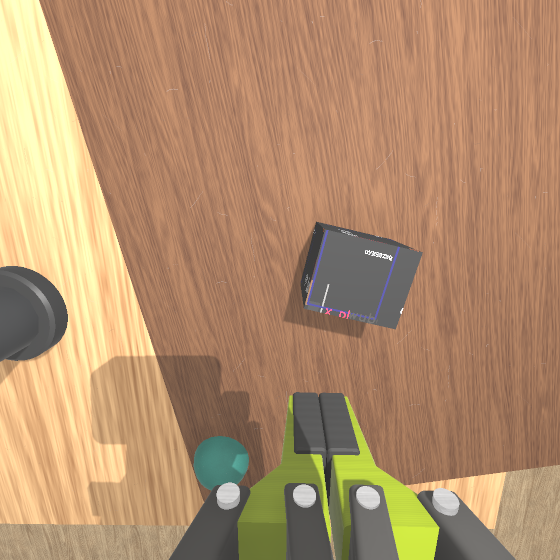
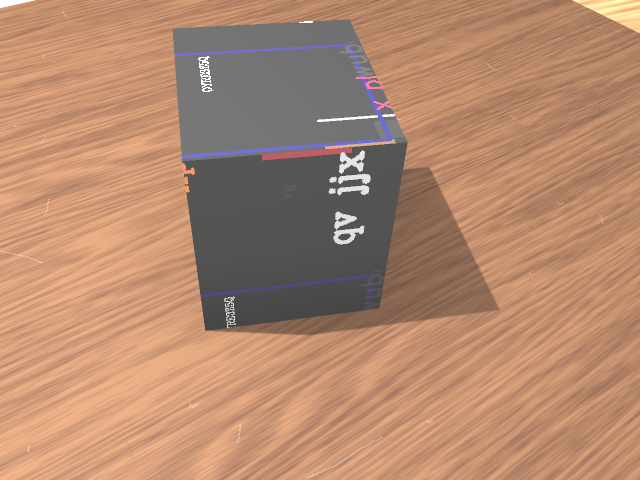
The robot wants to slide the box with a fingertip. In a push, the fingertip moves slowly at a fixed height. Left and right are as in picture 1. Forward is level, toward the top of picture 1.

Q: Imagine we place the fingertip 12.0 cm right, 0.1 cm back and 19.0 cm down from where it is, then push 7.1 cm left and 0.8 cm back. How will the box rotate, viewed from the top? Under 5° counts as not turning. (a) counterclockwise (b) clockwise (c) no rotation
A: b
